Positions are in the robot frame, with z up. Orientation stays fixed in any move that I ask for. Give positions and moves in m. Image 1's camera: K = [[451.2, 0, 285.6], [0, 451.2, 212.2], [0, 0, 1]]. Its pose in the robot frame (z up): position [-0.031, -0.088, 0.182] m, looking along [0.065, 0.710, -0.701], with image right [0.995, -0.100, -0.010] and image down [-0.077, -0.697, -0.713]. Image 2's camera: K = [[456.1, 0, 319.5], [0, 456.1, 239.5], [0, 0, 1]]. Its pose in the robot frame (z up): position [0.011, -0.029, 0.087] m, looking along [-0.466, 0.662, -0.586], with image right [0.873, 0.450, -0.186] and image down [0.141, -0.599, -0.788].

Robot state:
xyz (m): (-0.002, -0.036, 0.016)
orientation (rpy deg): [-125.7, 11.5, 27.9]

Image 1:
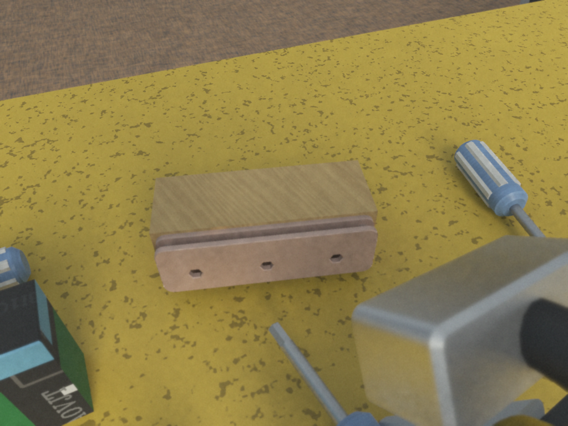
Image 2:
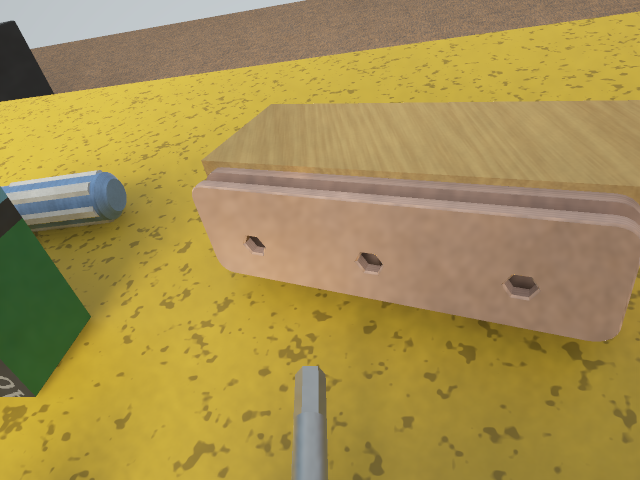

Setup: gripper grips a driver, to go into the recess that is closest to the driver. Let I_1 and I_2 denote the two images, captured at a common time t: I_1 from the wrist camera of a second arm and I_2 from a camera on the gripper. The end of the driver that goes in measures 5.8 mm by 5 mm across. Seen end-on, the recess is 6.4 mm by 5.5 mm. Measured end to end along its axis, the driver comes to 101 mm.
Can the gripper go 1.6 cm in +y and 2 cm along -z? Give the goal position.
(-0.002, -0.020, -0.004)
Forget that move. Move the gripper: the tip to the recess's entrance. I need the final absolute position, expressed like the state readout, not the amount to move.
(-0.003, -0.005, 0.017)
